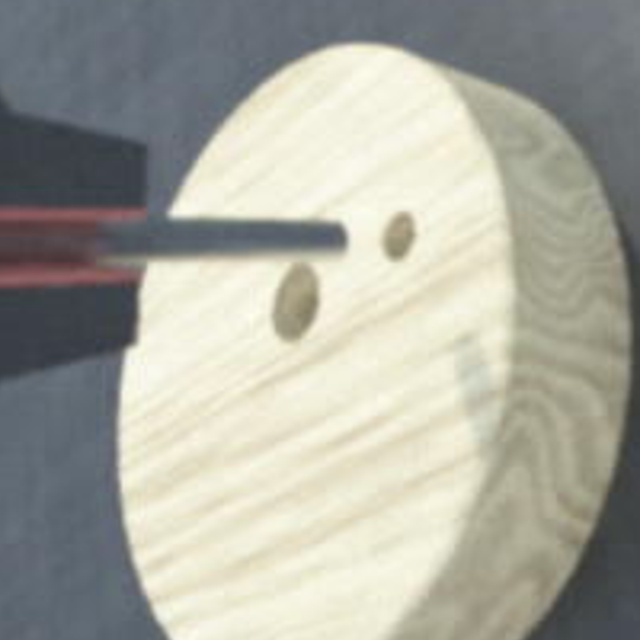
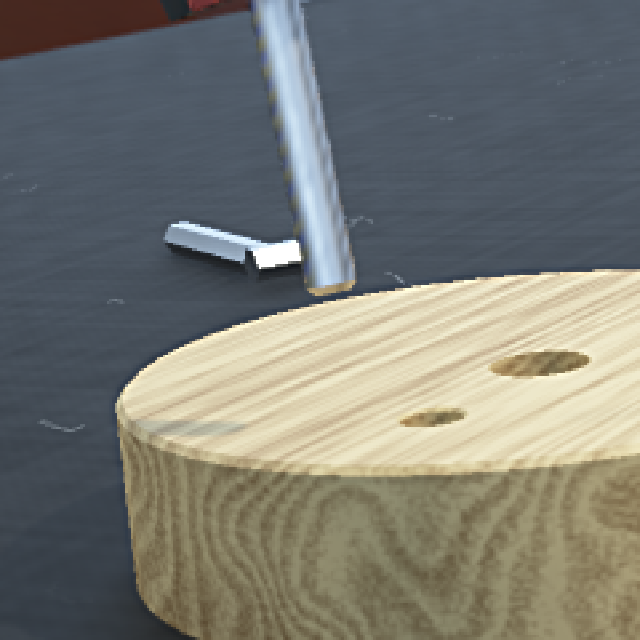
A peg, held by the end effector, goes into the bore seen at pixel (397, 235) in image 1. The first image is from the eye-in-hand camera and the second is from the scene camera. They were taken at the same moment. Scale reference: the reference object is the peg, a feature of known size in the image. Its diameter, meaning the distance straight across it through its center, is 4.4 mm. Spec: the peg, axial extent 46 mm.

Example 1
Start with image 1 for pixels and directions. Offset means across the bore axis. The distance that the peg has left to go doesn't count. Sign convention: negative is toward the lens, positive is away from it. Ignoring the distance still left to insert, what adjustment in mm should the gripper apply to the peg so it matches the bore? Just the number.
7
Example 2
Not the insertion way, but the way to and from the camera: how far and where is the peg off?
7 mm too close to the camera
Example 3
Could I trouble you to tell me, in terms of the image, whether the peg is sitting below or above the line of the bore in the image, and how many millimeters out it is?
Below, 2 mm
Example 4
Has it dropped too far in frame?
Yes
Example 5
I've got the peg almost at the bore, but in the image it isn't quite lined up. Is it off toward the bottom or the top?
bottom
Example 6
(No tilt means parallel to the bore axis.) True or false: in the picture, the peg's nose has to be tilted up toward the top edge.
False
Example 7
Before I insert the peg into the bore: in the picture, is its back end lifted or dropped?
Dropped
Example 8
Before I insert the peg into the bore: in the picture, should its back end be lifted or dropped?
Lifted
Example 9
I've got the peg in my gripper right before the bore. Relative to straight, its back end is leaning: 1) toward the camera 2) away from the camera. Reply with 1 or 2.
1
